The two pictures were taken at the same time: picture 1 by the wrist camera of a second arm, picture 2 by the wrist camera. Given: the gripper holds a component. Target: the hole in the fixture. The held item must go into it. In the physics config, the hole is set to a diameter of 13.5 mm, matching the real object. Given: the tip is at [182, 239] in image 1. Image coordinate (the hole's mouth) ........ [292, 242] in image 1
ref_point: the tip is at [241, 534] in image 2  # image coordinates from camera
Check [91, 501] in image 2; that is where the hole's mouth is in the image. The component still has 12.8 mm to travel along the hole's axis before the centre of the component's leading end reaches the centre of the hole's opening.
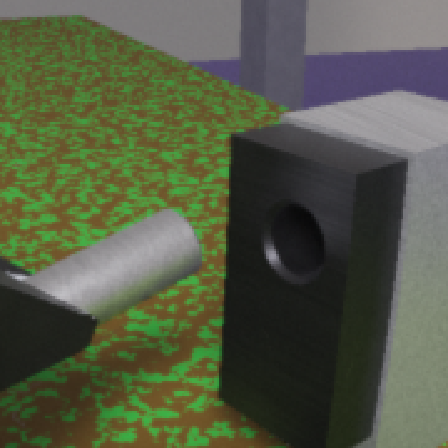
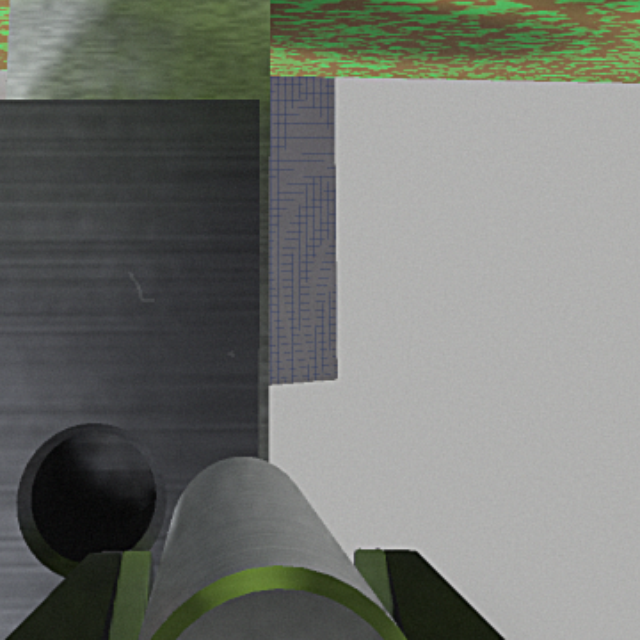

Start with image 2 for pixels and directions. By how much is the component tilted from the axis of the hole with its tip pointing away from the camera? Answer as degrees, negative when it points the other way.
14
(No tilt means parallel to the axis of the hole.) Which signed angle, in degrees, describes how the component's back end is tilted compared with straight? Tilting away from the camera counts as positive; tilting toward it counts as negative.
-14°
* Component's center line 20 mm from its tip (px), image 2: [248, 578]
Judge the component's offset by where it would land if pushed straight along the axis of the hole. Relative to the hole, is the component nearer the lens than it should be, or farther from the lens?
Nearer
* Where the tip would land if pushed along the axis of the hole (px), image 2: [243, 483]
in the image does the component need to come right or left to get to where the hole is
left
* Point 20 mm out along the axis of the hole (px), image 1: [209, 269]
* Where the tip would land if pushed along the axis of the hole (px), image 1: [232, 224]
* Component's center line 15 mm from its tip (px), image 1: [116, 274]
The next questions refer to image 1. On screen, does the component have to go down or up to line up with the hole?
Down
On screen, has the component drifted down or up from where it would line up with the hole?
Up
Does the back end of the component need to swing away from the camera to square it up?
No
